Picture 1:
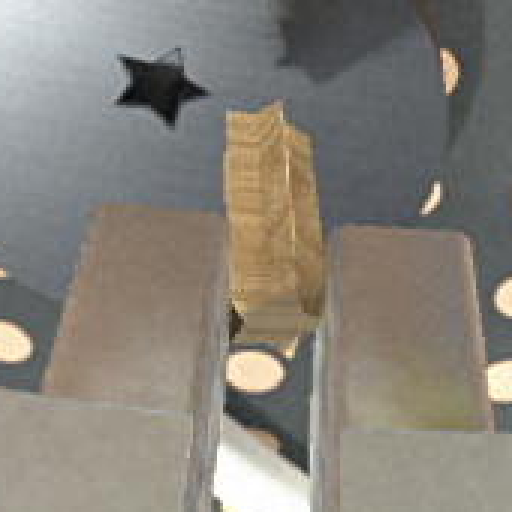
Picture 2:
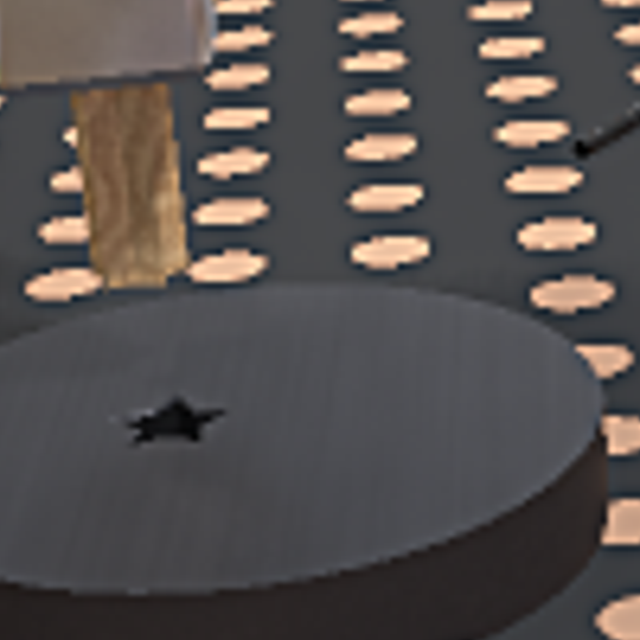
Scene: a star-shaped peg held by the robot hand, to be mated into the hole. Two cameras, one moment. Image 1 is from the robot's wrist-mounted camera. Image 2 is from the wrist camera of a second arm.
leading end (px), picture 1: (263, 134)
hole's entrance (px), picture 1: (159, 87)
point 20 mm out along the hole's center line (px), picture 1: (128, 206)
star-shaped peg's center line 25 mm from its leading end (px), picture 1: (275, 314)
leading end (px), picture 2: (139, 276)
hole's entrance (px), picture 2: (170, 421)
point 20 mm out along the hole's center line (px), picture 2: (142, 208)
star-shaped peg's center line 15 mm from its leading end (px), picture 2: (120, 114)
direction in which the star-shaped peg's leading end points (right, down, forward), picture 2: [0.12, 0.93, 0.34]
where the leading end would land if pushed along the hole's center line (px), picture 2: (152, 372)
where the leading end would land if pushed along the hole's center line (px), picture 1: (269, 81)

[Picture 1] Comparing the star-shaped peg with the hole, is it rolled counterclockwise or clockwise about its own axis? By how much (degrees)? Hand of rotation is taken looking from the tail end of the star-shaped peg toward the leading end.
counterclockwise, 3°

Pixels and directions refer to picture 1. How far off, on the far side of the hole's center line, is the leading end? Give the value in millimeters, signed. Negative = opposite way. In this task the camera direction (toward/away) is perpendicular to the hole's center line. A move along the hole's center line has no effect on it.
-3.7

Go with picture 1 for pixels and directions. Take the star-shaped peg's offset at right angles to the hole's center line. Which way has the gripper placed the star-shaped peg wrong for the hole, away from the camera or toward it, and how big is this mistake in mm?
Toward the camera, 3.7 mm.

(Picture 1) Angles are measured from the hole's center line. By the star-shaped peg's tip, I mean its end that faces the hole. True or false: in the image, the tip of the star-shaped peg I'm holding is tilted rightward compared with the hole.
False

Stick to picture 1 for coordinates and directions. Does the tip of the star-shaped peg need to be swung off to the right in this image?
Yes.

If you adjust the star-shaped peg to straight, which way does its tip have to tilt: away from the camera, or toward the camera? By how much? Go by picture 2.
Away from the camera, 6 degrees

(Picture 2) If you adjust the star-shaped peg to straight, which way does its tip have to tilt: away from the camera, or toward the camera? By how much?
Away from the camera, 6 degrees
